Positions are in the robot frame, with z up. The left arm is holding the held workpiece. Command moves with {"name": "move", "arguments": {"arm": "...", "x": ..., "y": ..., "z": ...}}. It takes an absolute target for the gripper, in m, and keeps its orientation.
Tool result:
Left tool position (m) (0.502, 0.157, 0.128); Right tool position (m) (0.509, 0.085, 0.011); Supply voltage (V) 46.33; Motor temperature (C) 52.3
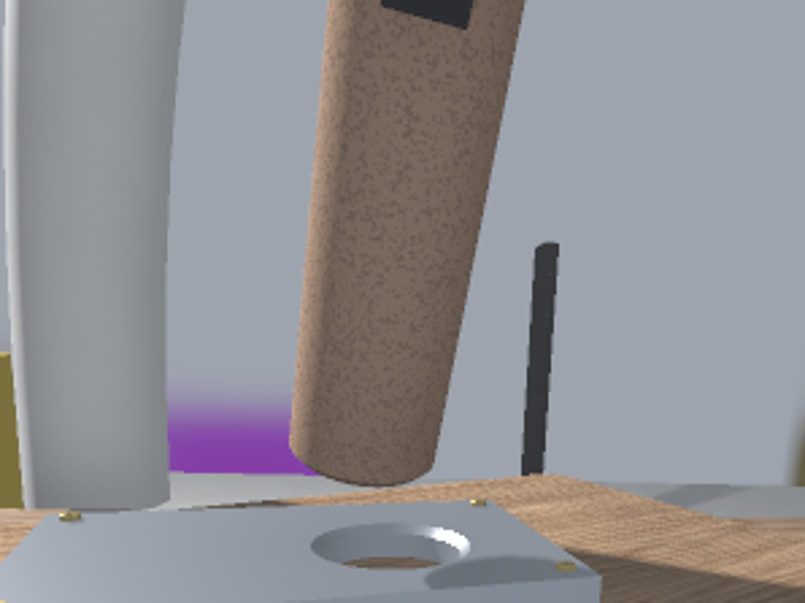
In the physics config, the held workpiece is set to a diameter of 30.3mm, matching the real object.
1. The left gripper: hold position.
{"name": "move", "arguments": {"arm": "left", "x": 0.502, "y": 0.157, "z": 0.128}}
